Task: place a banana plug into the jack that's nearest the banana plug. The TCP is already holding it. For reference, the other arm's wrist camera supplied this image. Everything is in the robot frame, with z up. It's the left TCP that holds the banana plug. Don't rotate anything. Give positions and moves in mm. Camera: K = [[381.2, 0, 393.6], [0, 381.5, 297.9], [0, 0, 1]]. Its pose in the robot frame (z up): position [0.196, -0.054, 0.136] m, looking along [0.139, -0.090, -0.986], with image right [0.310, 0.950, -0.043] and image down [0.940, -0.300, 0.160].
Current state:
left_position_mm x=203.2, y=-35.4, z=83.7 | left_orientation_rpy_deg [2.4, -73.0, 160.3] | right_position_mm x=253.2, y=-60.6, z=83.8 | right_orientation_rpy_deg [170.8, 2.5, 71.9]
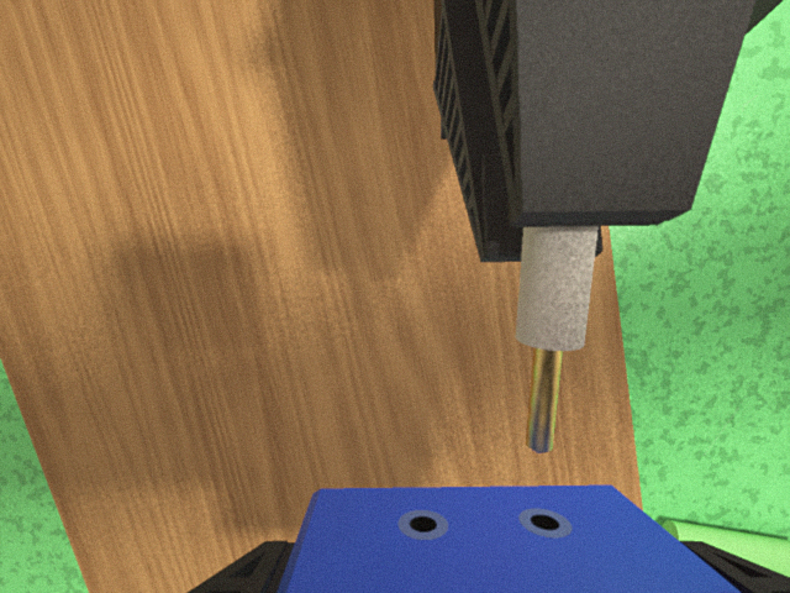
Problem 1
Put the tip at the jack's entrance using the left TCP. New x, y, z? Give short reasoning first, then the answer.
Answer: Now at x=203.2, y=-35.4, z=83.7
Move by x=10.9, y=-2.6, z=2.3
x: 203.2 + 10.9 = 214.1
y: -35.4 - 2.6 = -38.0
z: 83.7 + 2.3 = 86.0
=> x=214.1, y=-38.0, z=86.0
